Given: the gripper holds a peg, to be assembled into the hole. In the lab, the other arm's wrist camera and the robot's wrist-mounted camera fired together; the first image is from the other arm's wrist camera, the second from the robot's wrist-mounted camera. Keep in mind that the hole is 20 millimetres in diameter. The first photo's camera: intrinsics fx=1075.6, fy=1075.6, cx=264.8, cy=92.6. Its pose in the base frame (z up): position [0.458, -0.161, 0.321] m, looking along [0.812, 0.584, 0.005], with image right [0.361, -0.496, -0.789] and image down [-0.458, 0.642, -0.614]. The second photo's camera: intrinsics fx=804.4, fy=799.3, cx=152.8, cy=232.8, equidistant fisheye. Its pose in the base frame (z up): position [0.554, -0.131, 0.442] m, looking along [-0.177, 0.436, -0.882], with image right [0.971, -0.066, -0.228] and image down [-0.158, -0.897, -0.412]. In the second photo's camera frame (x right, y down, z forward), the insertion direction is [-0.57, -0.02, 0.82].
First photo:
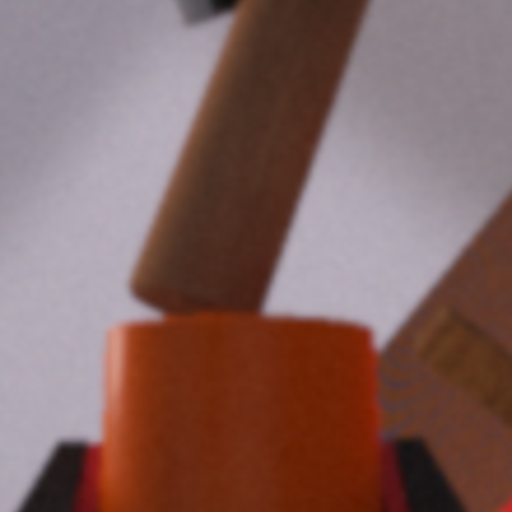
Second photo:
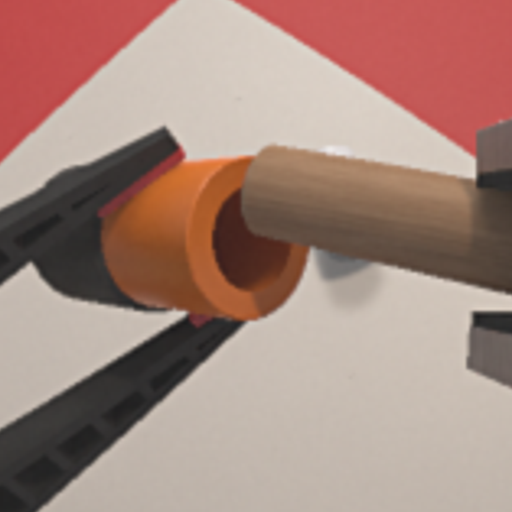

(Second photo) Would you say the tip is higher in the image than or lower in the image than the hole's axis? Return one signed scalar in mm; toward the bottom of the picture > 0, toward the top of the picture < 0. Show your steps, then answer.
Tip at (264, 189), hole at (253, 238)
Gap along the axis ≈ 2.8 mm
Pushed straight in, it lands at (254, 189)
Its miss has a component of 48.8 px toward the top of the picture
Scale that way ≈ 5.37 px/mm
Offset = 48.8 / 5.37 = 9.1 mm
So: -9.1
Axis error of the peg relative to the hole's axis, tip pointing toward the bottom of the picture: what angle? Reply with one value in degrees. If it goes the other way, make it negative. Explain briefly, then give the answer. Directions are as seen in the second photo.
Tip at (264, 189)
30 mm back along its center line: (416, 220)
If it were straight, that would be at (393, 185)
The difference has a component of 34.5 px toward the bottom of the picture
At about 6.22 px/mm, that's 34.5 / 6.22 = 5.5 mm
Its rear end leans asin(5.5 / 30) = 11° that way, so its tip points toward the top of the picture
So: -11
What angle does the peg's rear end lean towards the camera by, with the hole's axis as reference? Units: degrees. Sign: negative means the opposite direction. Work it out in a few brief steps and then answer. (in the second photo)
If it were straight, the peg would be seen about 43° from end-on
It's seen about 60° from end-on
Its rear end leans 60 - 43 = 17° further from the camera, so its tip points nearer to the camera
So: -17
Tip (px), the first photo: (189, 314)
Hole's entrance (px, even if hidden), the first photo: (241, 331)
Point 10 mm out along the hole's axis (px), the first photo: (241, 245)
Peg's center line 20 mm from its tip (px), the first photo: (243, 169)
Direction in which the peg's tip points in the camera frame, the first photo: [-0.32, 0.87, -0.38]
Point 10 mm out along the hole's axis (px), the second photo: (291, 239)
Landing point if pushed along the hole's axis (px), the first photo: (188, 337)
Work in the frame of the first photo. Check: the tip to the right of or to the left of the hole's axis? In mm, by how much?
6.2 mm left
